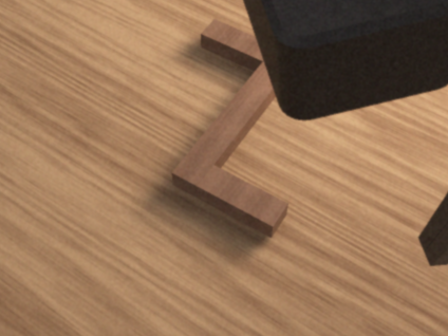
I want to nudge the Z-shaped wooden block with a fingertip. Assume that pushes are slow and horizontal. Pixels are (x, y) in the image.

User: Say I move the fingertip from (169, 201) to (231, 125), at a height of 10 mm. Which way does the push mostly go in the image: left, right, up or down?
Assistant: up

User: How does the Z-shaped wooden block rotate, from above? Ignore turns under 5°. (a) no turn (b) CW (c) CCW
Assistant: a
